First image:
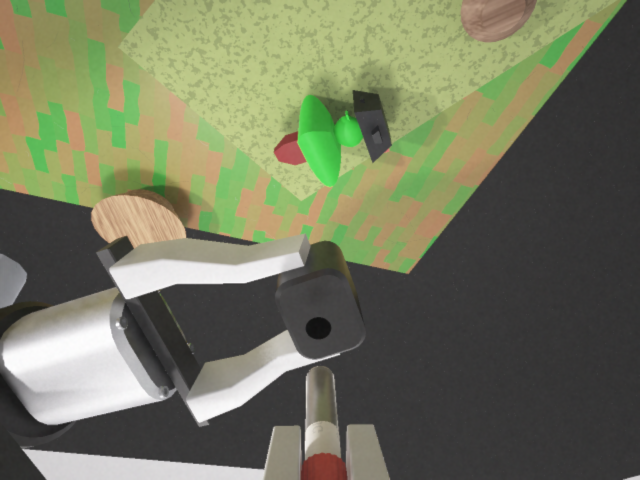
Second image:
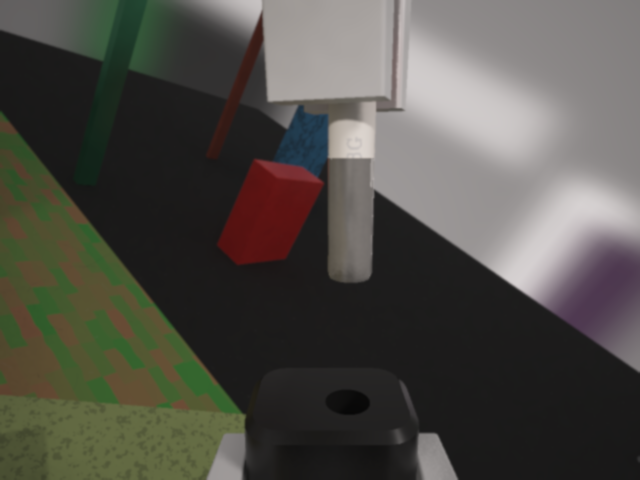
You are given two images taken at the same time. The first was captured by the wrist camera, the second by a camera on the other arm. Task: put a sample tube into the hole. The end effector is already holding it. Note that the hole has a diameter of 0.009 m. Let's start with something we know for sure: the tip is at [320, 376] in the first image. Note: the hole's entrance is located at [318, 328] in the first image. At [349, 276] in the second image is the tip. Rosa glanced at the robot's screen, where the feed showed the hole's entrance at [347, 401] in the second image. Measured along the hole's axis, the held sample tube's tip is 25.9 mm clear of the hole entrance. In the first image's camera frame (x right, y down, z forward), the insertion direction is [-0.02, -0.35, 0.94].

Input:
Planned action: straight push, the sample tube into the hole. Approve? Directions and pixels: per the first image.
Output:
Yes. It's lined up and straight, so guide it straight in.
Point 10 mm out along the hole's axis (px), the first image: [319, 344]
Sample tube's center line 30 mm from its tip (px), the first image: [323, 463]
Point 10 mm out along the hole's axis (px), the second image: [348, 355]
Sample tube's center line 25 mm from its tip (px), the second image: [351, 138]
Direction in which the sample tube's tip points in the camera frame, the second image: [0.00, 0.98, 0.21]
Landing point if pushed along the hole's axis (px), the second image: [347, 401]
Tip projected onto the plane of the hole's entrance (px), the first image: [318, 328]
